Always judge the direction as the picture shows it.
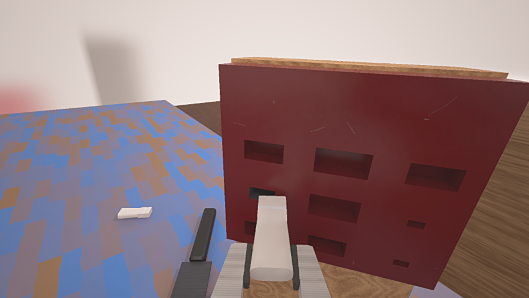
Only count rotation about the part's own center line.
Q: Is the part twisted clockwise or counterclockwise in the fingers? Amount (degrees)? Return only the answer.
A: 0 degrees

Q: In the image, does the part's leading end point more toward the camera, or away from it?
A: away
